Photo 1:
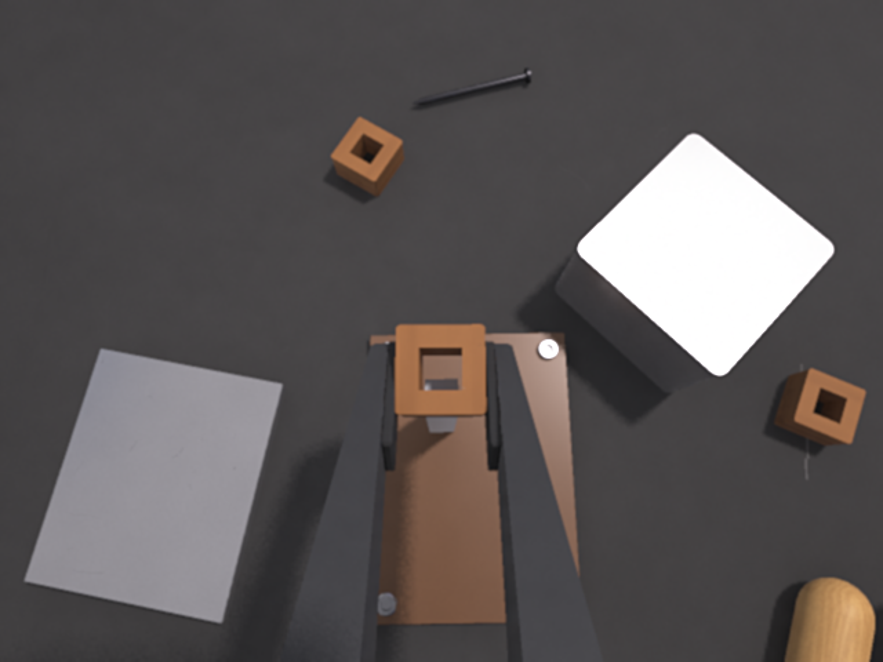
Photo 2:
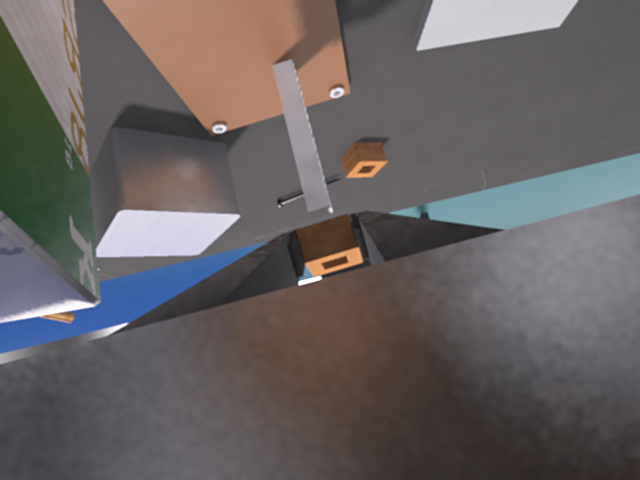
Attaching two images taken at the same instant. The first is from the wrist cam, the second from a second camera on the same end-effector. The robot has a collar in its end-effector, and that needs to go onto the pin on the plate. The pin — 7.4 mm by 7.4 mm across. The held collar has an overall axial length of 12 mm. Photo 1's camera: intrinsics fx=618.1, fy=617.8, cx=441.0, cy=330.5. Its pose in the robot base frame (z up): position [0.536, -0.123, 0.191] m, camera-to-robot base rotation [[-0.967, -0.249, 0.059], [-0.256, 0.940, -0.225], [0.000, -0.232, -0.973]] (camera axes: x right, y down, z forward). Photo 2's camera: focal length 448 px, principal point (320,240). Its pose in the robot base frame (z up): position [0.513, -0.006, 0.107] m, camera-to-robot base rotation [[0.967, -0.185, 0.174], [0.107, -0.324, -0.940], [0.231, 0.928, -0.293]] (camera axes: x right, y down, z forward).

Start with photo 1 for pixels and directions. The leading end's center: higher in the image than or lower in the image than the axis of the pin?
Higher

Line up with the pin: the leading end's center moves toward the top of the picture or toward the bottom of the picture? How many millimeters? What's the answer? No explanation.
3.6 mm down

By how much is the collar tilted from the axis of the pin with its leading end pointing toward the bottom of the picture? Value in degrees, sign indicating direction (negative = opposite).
-3

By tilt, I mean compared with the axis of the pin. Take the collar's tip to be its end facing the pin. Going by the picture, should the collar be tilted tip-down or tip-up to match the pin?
tip-down
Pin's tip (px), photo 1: (441,395)
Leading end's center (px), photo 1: (442,375)
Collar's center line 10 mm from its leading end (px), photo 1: (440,369)
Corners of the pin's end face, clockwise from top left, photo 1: (424,379), (458,378), (459,412), (424,412)
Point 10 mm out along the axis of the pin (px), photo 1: (441,389)
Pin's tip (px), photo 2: (320,212)
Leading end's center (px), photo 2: (325,230)
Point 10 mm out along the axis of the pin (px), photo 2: (328,241)
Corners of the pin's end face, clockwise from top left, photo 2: (308,211), (330,205), (333,213), (312,219)
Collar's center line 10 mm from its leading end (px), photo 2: (333,258)
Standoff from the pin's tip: 5.2 mm
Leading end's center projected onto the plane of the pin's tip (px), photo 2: (322,216)
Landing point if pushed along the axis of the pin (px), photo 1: (442,379)

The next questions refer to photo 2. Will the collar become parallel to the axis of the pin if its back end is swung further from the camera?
Yes
